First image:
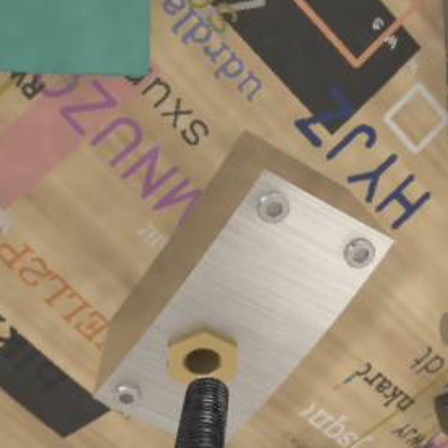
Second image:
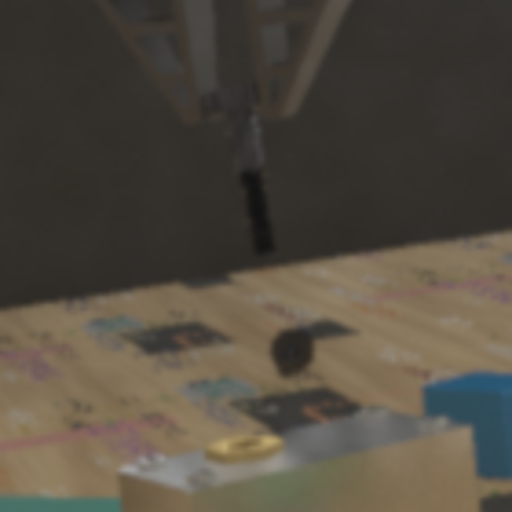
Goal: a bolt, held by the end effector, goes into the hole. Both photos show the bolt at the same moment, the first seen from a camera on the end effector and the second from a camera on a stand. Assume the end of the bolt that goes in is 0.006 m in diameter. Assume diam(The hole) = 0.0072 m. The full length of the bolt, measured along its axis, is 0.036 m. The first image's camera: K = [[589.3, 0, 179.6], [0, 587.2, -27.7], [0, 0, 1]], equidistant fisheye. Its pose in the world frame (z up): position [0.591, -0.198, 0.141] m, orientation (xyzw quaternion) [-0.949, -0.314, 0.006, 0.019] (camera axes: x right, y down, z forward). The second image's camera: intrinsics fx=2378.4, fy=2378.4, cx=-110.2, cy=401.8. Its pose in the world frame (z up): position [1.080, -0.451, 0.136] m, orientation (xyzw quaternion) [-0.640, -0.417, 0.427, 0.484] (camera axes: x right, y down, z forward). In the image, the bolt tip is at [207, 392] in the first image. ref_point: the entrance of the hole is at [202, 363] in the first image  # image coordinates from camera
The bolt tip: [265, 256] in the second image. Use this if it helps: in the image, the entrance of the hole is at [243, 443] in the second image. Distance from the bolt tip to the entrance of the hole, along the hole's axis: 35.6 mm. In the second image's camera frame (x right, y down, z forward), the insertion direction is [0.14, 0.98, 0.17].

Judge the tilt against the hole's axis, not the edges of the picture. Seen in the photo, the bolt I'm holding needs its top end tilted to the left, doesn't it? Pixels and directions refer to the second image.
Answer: No
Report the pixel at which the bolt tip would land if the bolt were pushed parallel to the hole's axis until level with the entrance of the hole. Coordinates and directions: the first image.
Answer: [199, 280]
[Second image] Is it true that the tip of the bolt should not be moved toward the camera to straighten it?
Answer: Yes
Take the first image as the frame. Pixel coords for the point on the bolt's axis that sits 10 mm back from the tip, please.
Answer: [201, 433]
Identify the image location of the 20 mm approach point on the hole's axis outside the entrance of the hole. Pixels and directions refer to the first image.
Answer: [206, 424]
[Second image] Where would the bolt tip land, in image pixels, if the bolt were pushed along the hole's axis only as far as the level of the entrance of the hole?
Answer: [285, 421]
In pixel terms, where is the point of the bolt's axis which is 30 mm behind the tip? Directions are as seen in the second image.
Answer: [240, 114]
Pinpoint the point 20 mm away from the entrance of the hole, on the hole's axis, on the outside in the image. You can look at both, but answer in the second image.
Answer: [231, 348]
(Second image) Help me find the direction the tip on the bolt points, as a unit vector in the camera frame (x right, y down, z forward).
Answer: [0.18, 0.98, 0.03]
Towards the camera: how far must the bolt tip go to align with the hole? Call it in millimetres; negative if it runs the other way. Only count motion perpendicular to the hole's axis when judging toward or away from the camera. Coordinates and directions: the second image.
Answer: +18.1
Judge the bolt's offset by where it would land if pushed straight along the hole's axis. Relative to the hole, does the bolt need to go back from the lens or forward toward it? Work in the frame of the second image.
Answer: Forward toward the lens, 18.1 mm.
